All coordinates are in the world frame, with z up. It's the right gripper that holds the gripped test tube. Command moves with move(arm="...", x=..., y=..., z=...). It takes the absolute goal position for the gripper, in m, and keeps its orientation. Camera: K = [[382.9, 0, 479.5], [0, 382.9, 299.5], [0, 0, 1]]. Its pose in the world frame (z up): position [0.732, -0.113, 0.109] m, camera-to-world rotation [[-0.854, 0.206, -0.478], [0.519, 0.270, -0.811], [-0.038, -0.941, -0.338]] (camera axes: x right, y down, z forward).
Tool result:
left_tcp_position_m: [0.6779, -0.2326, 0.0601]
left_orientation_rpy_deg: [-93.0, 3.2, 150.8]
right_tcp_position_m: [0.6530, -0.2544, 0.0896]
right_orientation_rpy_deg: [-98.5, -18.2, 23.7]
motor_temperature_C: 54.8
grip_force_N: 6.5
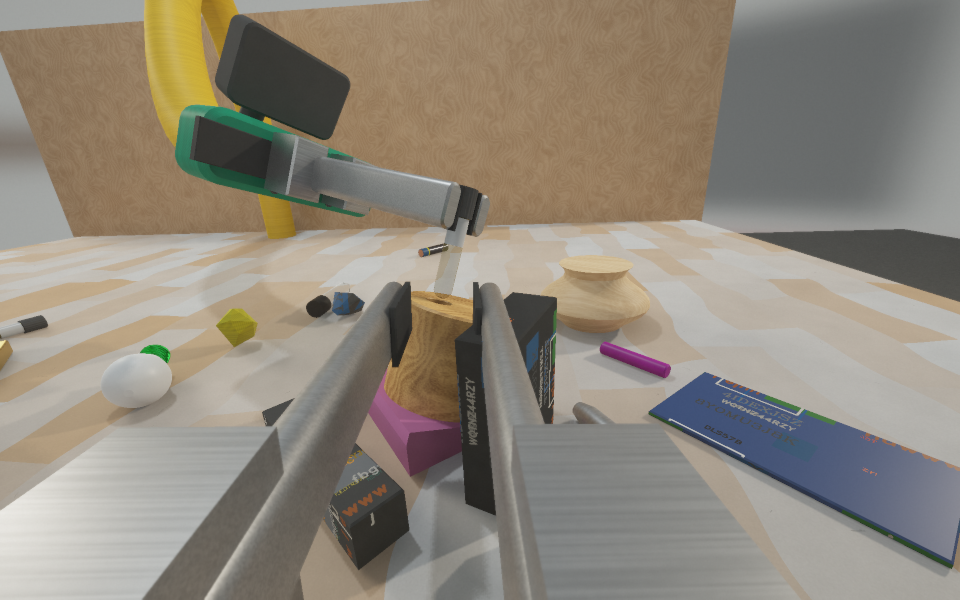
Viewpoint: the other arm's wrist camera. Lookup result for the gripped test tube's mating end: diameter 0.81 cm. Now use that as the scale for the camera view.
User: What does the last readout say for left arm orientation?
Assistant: [-93.0, 3.2, 150.8]
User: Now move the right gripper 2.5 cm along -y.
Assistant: move(arm="right", x=0.6530, y=-0.2794, z=0.0896)
